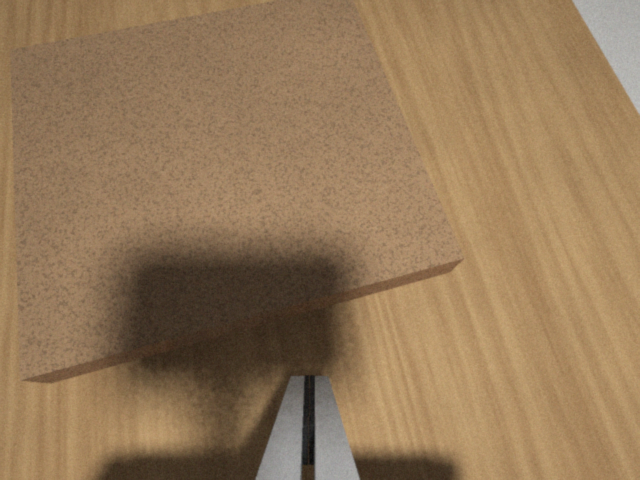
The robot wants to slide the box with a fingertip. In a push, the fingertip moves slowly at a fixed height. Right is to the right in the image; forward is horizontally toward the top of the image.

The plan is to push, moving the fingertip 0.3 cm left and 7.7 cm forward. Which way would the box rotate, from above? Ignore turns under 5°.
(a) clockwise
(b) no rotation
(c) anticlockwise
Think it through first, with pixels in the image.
The push goes from (309, 391) to (304, 221).
In the image, it goes mostly up.
The center of mass is at (220, 156). Projected to the push's height, it's at (219, 152).
The push's line passes right of the center of mass.
Pushing up, right of the center of mass, turns it counterclockwise.
Answer: c
